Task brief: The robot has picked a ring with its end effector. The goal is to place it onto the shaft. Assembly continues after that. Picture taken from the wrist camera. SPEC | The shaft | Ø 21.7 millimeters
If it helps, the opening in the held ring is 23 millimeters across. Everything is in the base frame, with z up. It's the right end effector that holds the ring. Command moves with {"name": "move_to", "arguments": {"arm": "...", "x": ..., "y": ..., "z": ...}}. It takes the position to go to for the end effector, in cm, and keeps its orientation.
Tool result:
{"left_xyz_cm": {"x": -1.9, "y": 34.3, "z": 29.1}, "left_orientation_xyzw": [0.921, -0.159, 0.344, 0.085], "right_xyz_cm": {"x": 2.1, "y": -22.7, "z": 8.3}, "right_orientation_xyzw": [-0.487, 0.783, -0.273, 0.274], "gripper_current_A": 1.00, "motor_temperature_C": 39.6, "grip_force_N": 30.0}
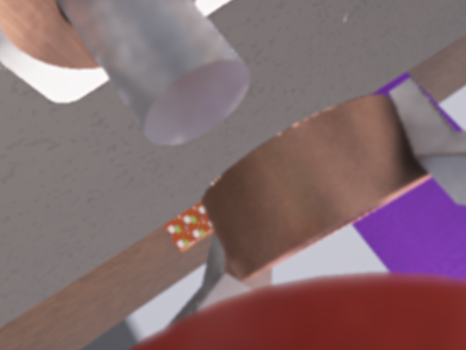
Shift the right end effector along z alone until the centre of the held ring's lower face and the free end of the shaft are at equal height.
{"name": "move_to", "arguments": {"arm": "right", "x": 2.1, "y": -22.7, "z": 7.0}}

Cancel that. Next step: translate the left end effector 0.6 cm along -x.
{"name": "move_to", "arguments": {"arm": "left", "x": -2.5, "y": 34.3, "z": 29.1}}
